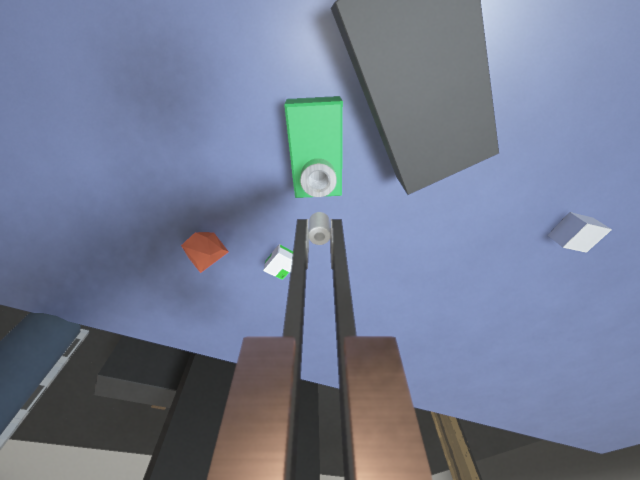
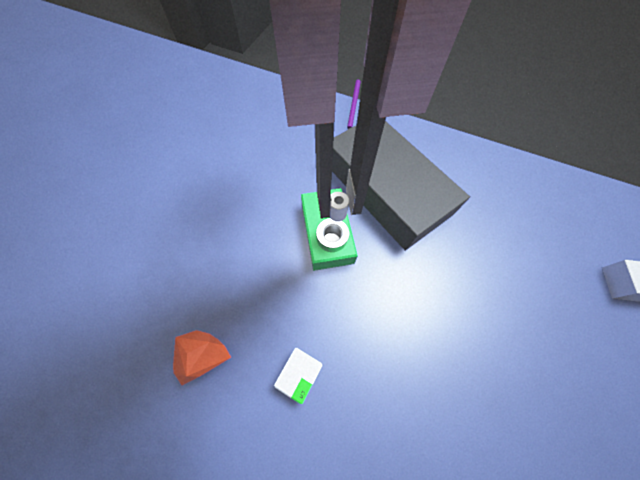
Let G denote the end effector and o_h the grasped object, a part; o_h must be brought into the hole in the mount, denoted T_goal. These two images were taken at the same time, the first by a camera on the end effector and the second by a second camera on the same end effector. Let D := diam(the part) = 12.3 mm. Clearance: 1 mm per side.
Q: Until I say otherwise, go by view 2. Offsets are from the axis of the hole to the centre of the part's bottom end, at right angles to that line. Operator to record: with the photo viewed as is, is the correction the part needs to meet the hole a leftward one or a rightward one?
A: Leftward
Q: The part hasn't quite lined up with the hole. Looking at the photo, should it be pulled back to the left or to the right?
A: It should be pulled back to the left.
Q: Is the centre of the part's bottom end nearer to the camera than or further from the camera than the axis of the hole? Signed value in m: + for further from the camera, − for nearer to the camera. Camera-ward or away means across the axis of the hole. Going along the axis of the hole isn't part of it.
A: -0.007
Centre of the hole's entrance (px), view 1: (318, 181)
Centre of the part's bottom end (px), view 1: (319, 220)
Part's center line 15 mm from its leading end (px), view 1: (319, 235)
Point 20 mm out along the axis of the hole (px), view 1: (319, 194)
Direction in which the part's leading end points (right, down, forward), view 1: [0.00, -0.61, 0.80]
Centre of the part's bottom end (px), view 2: (337, 213)
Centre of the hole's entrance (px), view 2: (332, 232)
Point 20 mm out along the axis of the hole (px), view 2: (334, 220)
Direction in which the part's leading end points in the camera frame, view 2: [0.01, 0.41, 0.91]
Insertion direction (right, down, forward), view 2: [-0.02, 0.42, 0.91]
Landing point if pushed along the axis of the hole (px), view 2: (333, 240)
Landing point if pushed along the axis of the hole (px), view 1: (317, 189)
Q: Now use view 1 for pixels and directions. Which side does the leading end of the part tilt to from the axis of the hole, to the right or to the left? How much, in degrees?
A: Right, 1.6 degrees
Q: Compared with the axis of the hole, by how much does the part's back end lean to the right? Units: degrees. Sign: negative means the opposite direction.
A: -1.6
